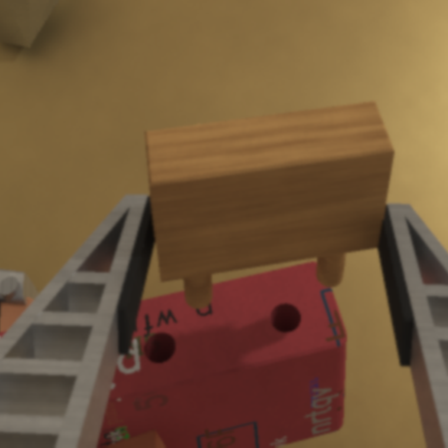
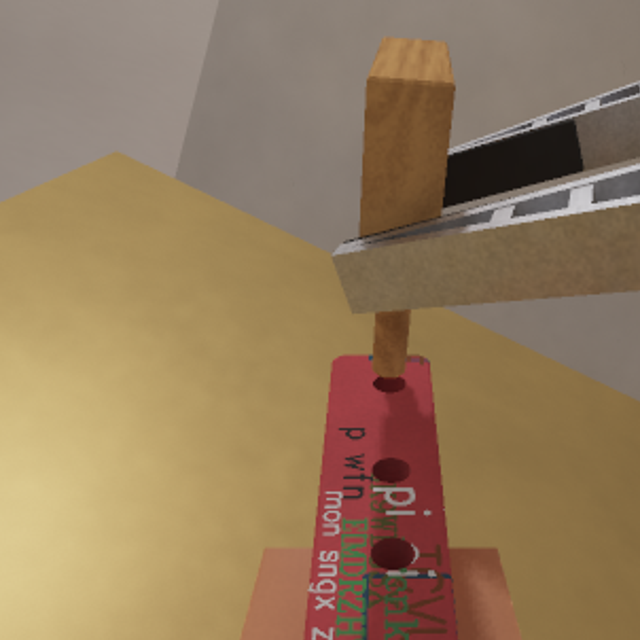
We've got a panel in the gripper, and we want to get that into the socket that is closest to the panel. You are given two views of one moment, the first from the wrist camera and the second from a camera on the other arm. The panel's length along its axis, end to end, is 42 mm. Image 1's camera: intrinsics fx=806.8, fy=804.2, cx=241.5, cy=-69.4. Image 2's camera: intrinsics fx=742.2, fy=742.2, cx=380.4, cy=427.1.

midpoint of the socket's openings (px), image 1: [223, 332]
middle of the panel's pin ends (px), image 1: [264, 286]
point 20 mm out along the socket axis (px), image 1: [216, 270]
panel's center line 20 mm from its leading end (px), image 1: [266, 224]
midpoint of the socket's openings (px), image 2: [390, 423]
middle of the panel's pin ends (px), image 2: [391, 335]
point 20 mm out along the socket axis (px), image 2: [391, 317]
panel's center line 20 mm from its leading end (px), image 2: [400, 218]
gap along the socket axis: 12.0 mm
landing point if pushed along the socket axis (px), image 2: [390, 395]
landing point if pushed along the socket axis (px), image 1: [267, 322]

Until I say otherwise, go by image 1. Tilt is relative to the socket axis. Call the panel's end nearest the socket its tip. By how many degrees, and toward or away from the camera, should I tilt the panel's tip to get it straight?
3 degrees, toward the camera.

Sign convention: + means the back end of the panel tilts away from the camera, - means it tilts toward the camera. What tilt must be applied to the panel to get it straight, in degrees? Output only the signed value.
+3

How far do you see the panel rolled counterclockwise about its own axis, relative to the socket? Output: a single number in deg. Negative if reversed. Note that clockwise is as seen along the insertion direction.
-3

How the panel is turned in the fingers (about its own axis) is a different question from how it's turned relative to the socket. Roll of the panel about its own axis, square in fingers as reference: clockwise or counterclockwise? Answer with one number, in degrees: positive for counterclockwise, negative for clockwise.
12

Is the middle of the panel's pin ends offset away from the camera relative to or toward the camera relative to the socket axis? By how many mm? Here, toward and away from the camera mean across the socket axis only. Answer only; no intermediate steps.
away, 1.0 mm

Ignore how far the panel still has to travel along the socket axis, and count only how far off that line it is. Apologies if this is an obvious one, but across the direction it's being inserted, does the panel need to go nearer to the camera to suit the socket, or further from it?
nearer

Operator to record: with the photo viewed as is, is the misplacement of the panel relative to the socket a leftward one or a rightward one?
Rightward

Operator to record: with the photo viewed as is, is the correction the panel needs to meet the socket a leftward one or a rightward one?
Leftward

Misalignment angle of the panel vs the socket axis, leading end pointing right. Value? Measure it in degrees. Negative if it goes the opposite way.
-2

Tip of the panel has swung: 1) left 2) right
1

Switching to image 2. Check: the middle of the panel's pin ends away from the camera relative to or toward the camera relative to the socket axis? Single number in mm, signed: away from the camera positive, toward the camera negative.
8.6

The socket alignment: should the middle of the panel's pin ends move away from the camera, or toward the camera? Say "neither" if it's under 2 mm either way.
toward
